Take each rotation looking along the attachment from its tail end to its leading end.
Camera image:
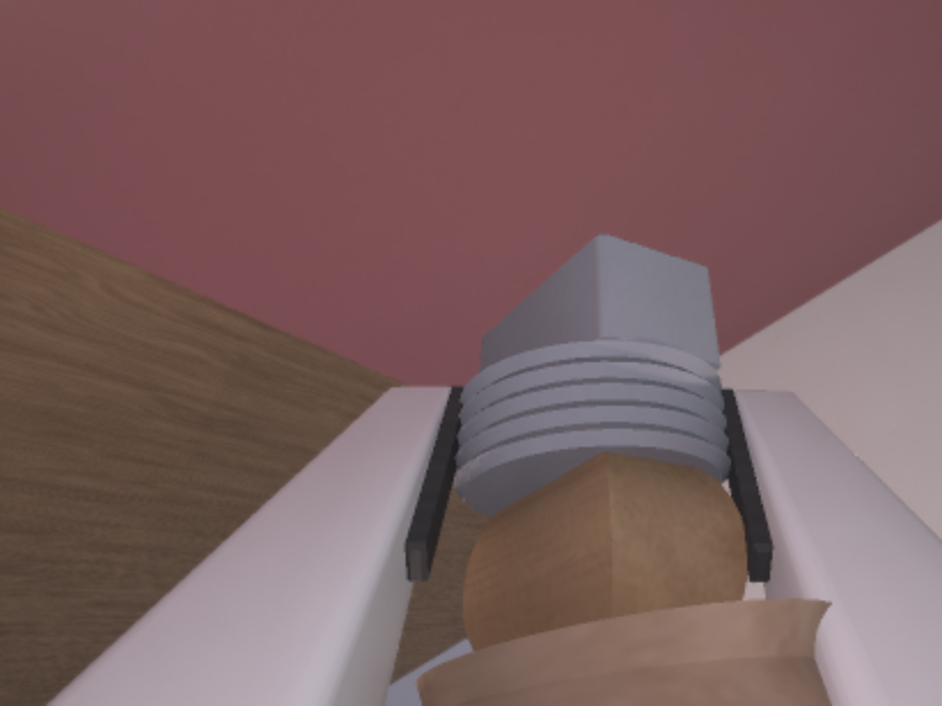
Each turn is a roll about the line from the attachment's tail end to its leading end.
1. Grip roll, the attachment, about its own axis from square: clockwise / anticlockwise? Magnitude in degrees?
32° clockwise
